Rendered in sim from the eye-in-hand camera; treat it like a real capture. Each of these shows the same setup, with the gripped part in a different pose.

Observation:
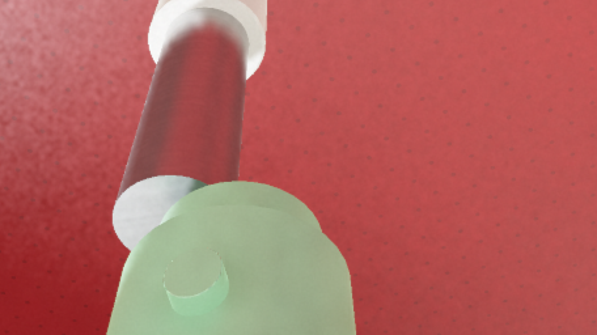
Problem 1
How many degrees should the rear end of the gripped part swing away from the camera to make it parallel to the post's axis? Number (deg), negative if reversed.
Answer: 0
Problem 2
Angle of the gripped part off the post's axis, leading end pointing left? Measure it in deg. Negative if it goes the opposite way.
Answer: 0
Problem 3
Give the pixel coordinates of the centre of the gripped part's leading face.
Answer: x=240, y=243

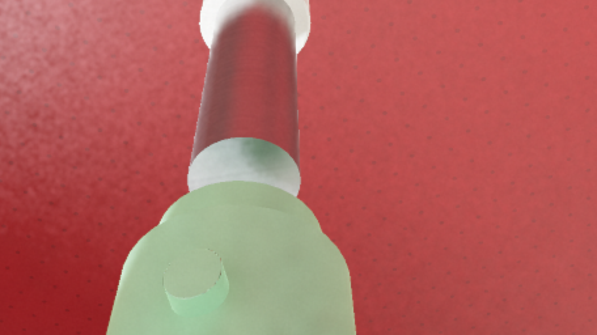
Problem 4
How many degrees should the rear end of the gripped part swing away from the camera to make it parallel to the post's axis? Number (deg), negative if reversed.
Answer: 0
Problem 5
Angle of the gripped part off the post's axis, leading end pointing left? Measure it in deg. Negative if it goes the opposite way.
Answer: 0
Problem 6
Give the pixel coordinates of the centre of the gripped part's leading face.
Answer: x=240, y=242

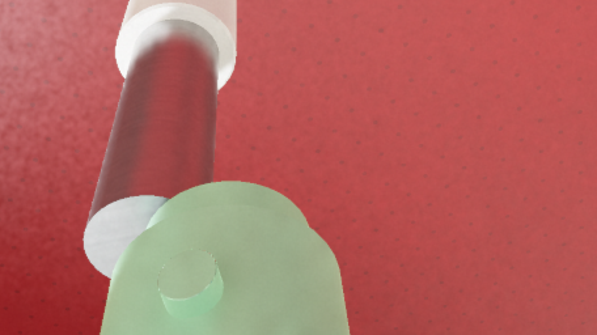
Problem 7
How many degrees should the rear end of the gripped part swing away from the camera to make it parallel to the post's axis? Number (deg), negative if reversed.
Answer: 0
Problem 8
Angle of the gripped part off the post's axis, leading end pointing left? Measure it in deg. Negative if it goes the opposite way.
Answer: 0
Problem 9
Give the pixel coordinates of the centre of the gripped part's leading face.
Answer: x=228, y=243

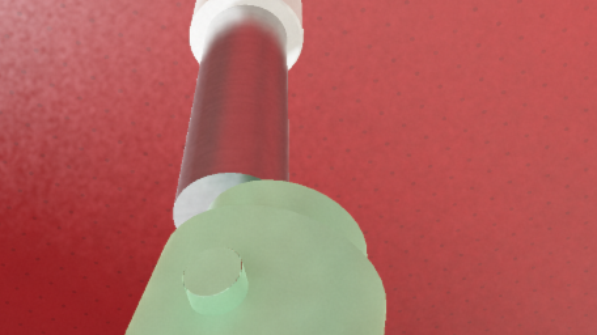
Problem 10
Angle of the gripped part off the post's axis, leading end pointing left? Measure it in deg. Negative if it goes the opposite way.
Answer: -12
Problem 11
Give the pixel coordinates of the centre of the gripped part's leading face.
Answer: x=284, y=241

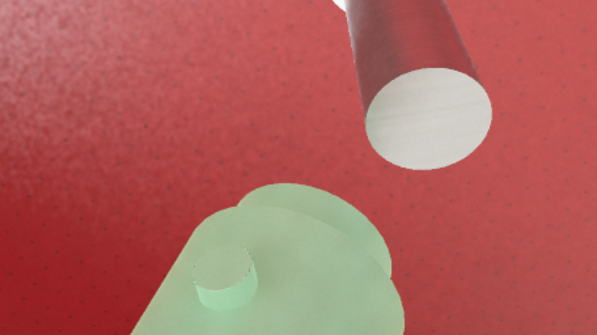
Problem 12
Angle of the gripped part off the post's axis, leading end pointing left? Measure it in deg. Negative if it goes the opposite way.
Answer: -20
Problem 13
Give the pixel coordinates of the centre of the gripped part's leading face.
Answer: x=309, y=248

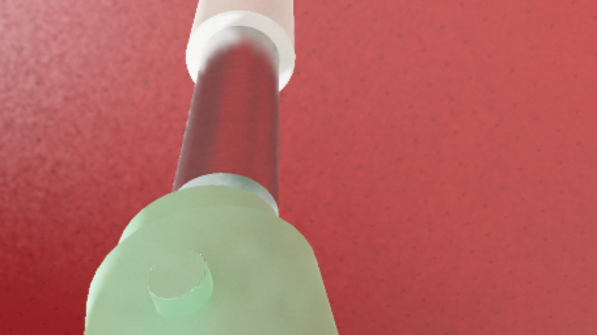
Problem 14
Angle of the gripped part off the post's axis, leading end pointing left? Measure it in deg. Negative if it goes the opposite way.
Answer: 10
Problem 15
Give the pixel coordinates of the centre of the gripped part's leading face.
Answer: x=202, y=249
